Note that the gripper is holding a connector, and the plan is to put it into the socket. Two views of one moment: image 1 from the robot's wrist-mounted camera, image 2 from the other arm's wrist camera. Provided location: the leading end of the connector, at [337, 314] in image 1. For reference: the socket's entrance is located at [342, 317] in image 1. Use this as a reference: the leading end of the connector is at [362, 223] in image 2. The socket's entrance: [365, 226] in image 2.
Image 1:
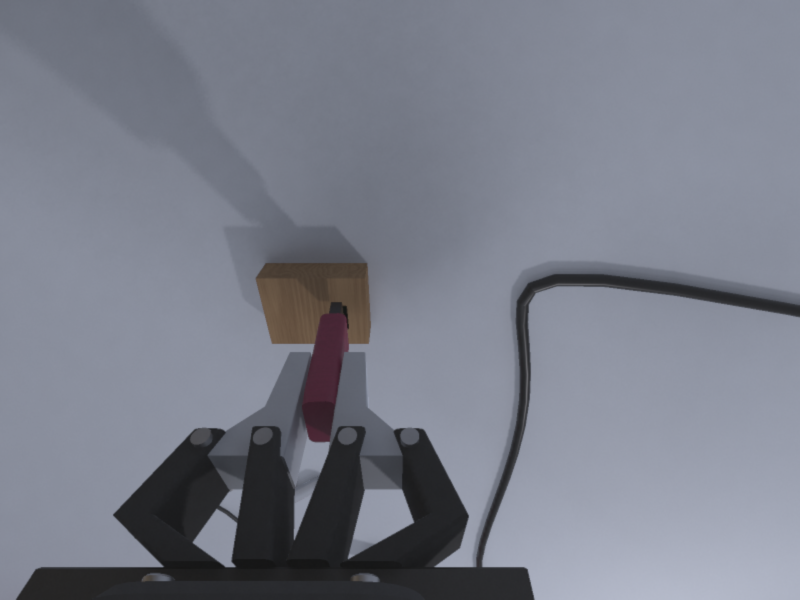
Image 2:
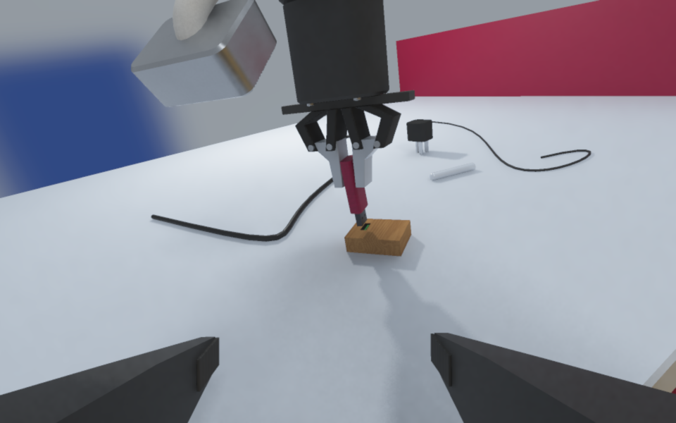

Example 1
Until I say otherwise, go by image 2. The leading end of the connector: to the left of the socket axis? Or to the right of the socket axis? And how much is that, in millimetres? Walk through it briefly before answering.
Tip at [362, 223], socket at [365, 226]
Gap along the axis ≈ 6.3 mm
Pushed straight in, it lands at [363, 230]
Its miss has a component of 2.8 px left
Scale that way ≈ 1.25 px/mm
Offset = 2.8 / 1.25 = 2.2 mm
Answer: left, 2.2 mm
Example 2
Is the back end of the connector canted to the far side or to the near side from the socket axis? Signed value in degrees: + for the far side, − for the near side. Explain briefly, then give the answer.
If it were straight, the connector would be seen about 64° from end-on
It's seen about 66° from end-on
Its back end leans 66 - 64 = 2° to the far side, so its tip points to the near side
Answer: 2
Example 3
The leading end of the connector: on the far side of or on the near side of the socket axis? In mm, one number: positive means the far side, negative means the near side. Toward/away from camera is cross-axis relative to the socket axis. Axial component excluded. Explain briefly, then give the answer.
Image 2: tip at [362, 223], socket at [365, 226]
Image 1: tip at [337, 314], socket at [342, 317]
Let g be the gap along the axis, d the offset away from image 2's camera, and s the offset to the right in image 2
s ≈ -2.2 mm
In image 2 it looks 3.0 mm out along the axis: 0.9 g + 0.44 d = 3.0
In image 1 it looks -2.0 mm across the axis (right is positive): 0.62 d - 0.78 s = -2.0
Solving: g = 6.3 mm, d = -6.0 mm
Answer: -6.0
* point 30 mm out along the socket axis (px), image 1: [331, 366]
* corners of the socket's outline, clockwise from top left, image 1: [334, 305], [346, 305], [349, 329], [337, 329]
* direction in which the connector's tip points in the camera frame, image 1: [-0.06, -0.55, 0.84]
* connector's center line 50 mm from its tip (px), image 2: [349, 162]
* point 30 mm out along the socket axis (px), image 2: [360, 192]
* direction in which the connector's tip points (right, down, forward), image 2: [0.21, 0.91, 0.37]
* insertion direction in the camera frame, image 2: [0.16, 0.90, 0.39]
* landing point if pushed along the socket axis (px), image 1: [340, 305]
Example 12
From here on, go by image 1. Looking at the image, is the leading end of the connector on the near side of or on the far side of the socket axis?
near side
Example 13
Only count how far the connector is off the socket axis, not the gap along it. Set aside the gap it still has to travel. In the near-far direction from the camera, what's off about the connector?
It's too near the camera.
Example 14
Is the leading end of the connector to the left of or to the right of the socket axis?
left
